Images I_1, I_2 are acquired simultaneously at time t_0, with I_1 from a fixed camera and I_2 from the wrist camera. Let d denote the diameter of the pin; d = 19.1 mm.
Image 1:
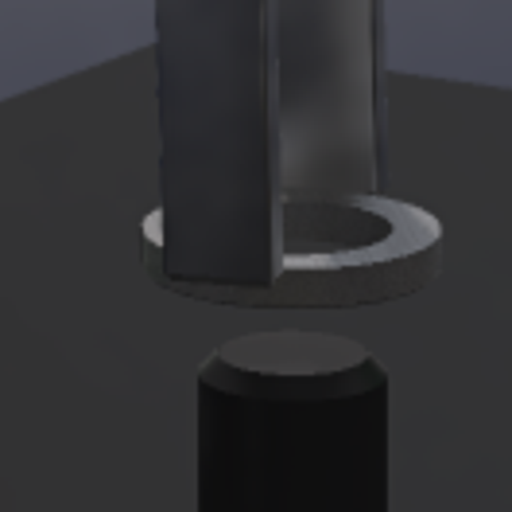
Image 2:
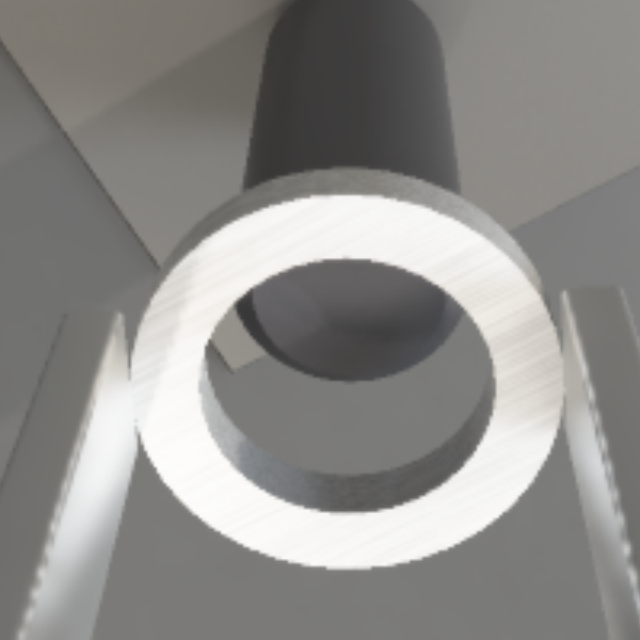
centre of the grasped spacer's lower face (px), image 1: (291,268)
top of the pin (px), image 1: (292,352)
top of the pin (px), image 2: (349,291)
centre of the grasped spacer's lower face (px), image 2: (347,354)
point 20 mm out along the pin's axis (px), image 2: (345,460)
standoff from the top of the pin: 9 mm
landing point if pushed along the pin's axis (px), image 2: (349,289)
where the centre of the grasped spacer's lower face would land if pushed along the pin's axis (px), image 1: (291,352)

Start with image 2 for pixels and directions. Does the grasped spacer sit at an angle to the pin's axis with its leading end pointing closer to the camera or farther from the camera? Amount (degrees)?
0°

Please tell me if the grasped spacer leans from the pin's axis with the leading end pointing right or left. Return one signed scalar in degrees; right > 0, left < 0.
0

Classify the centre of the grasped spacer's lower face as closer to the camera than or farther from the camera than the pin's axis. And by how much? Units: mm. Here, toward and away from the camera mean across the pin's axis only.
0 mm
